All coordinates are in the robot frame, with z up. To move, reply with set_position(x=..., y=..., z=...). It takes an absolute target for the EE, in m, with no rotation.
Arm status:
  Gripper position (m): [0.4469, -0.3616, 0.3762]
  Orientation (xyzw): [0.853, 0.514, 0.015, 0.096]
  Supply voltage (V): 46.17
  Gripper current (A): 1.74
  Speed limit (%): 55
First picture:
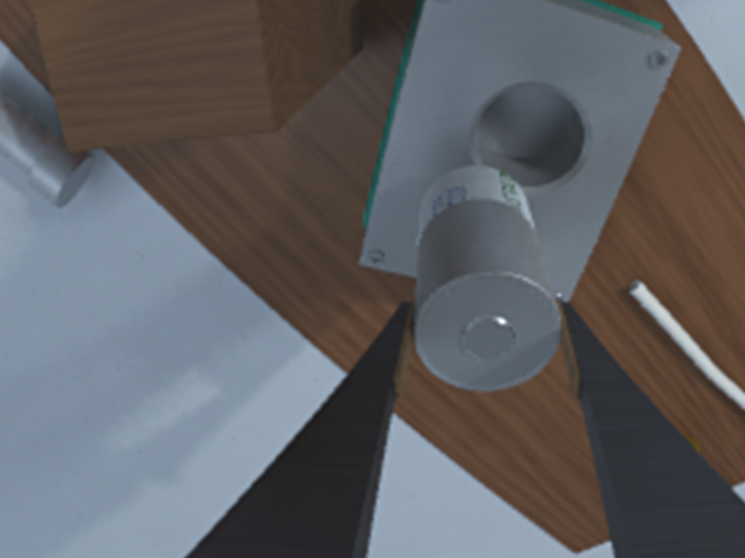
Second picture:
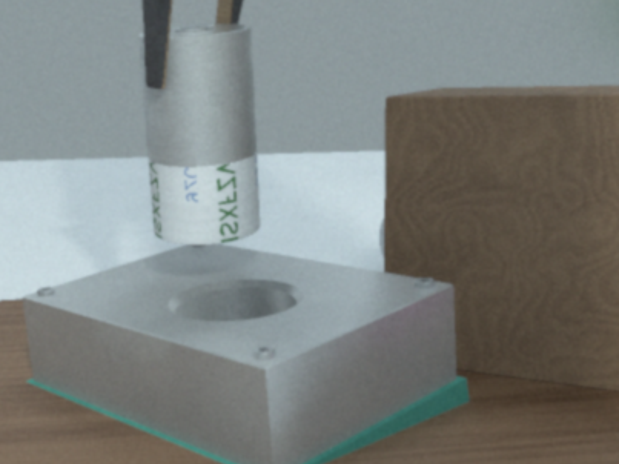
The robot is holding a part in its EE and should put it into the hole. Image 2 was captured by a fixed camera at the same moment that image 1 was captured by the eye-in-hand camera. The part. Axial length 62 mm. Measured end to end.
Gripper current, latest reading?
1.74 A
